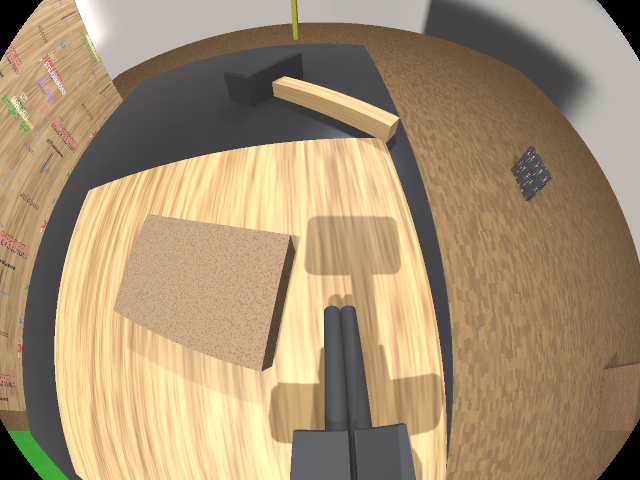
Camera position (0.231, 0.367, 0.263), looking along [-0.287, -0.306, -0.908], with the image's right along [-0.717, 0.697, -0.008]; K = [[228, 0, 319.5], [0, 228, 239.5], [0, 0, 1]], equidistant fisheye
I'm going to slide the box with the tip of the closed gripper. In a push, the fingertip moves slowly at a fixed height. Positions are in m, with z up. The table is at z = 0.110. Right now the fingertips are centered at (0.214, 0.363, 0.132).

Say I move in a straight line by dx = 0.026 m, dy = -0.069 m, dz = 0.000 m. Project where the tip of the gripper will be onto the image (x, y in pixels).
(232, 260)

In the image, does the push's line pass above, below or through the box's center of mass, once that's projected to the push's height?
Above it

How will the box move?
It slides, and turns counterclockwise by about 15° (seen from above).

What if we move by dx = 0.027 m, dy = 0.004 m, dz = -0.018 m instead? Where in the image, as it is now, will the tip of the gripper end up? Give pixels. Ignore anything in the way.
(311, 349)

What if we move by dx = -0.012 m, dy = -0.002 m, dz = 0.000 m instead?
(352, 296)

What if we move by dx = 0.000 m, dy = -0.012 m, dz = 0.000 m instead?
(324, 298)

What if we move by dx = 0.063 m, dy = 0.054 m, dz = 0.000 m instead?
(326, 448)

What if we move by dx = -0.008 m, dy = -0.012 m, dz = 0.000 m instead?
(335, 288)
